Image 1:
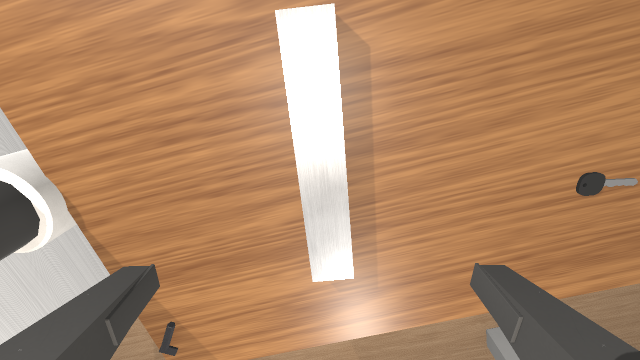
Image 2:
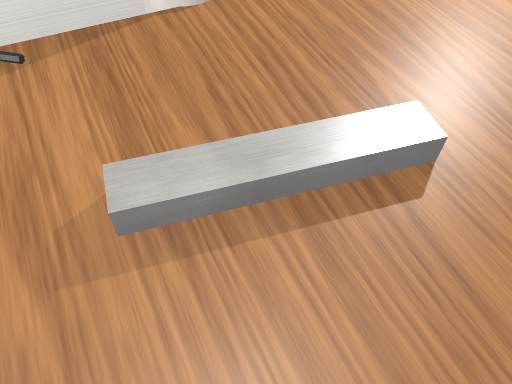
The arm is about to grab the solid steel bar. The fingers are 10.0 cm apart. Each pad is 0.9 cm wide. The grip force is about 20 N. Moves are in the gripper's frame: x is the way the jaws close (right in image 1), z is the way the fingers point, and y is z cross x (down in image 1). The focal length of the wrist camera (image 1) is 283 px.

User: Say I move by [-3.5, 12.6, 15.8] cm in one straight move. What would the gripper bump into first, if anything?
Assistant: The solid steel bar

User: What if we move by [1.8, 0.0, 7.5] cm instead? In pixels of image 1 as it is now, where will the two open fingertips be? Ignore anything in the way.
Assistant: [259, 185] and [435, 185]

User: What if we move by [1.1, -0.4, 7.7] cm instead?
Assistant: [247, 177] and [423, 177]

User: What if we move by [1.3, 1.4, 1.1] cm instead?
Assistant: [215, 285] and [483, 284]
